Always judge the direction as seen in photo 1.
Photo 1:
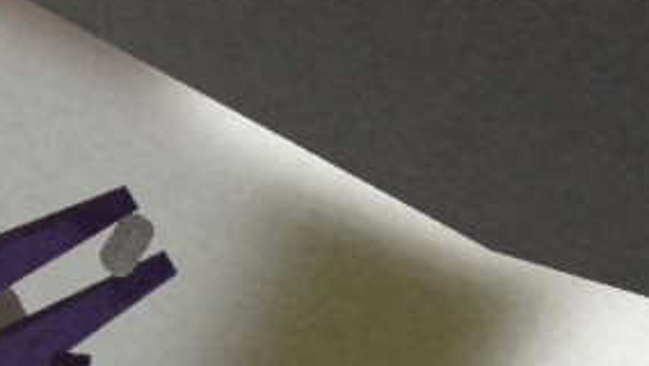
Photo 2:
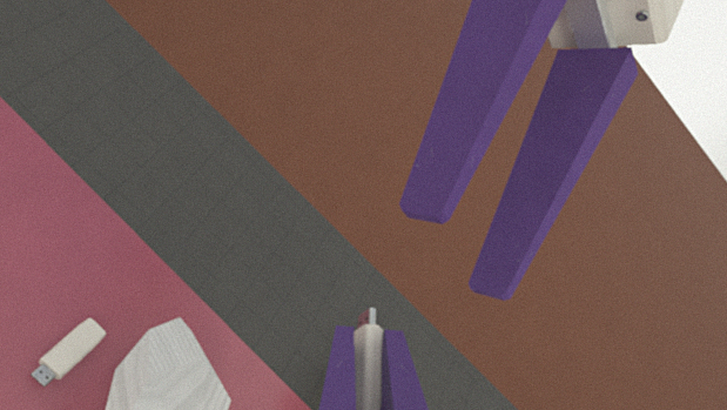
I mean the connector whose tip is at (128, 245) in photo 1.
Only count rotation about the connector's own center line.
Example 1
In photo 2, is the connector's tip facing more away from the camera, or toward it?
away
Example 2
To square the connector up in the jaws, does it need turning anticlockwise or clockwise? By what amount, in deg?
26 degrees clockwise
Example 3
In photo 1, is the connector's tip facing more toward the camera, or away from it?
toward
